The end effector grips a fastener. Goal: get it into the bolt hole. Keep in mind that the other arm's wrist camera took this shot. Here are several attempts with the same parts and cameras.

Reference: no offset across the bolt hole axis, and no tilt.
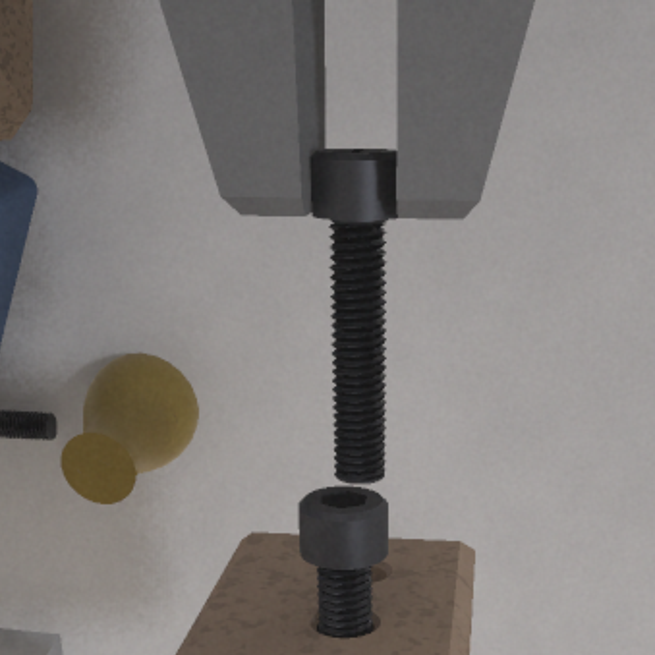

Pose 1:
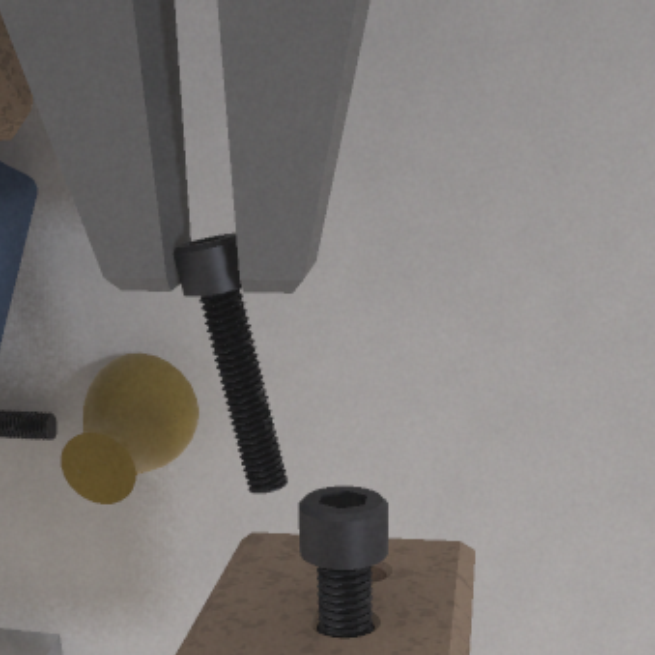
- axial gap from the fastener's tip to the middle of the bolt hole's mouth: 0.6 mm

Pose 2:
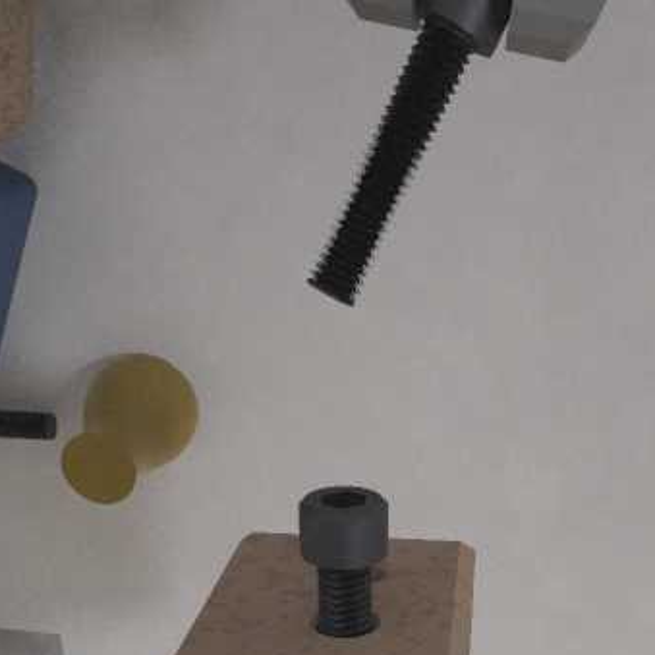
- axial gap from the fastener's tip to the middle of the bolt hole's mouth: 25.6 mm

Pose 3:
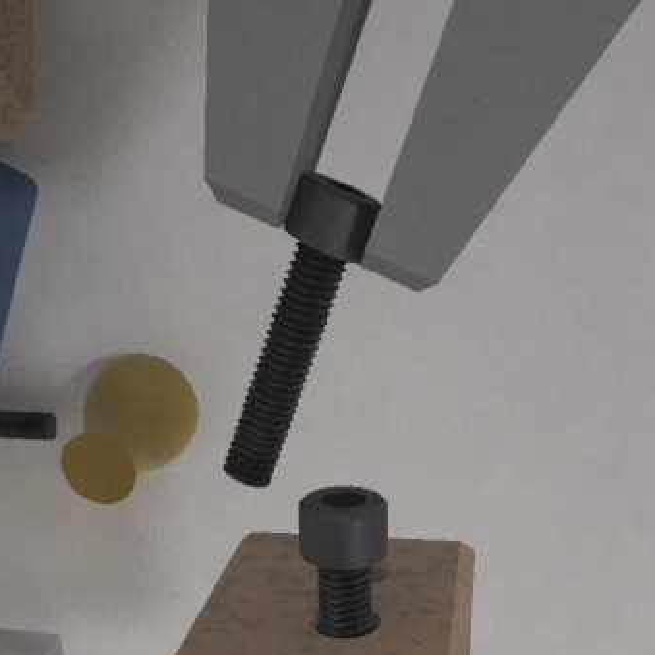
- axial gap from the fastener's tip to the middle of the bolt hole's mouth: 8.8 mm
